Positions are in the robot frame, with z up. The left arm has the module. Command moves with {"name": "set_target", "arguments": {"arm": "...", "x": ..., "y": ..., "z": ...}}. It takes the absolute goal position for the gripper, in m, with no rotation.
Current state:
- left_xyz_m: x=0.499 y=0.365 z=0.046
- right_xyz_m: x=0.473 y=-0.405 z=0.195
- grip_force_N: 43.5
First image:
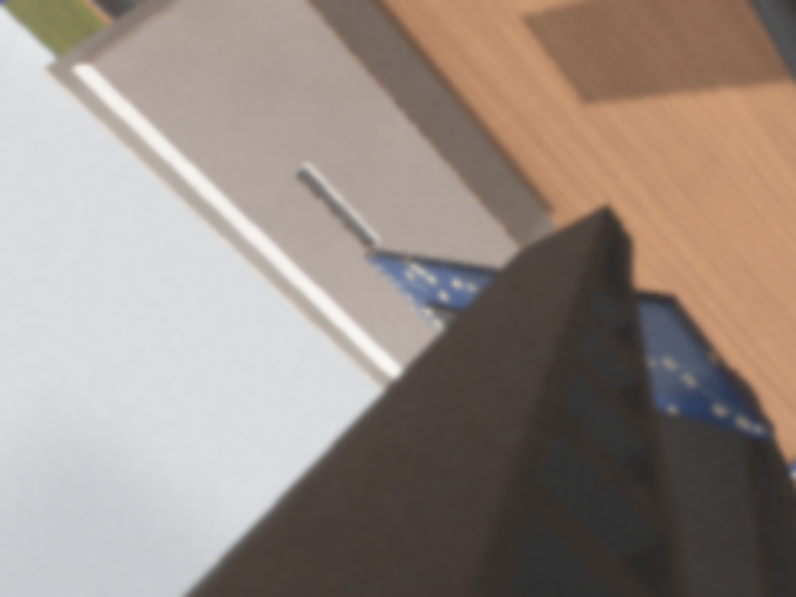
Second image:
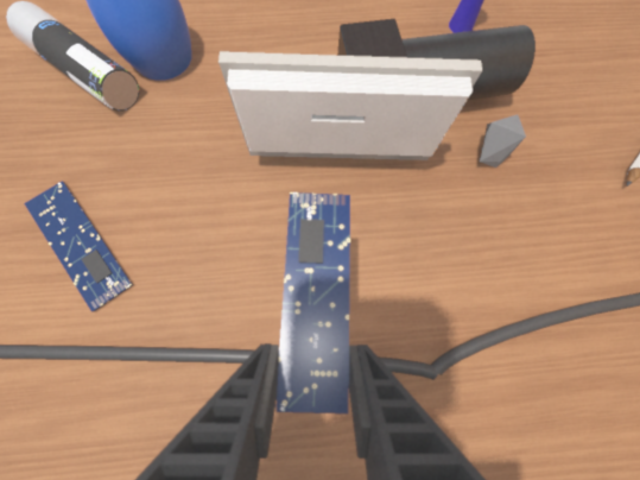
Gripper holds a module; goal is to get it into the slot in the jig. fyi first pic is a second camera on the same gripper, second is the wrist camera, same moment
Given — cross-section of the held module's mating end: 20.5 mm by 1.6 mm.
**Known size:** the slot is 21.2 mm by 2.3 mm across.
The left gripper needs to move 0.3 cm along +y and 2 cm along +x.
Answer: {"name": "set_target", "arguments": {"arm": "left", "x": 0.519, "y": 0.368, "z": 0.046}}
